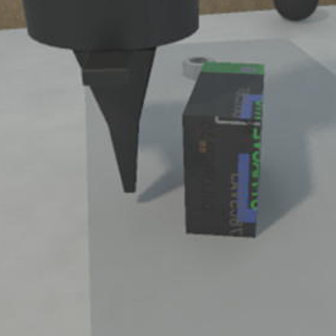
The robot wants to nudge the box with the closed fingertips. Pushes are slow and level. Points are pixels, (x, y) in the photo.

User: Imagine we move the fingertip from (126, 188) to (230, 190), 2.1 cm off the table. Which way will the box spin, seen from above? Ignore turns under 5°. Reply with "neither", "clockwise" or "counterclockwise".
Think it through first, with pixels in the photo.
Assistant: In the photo, it goes mostly right.
The center of mass is at (227, 143). Projected to the push's height, it's at (227, 160).
The push's line passes below the center of mass.
Pushing right, below the center of mass, turns it counterclockwise.
Answer: counterclockwise
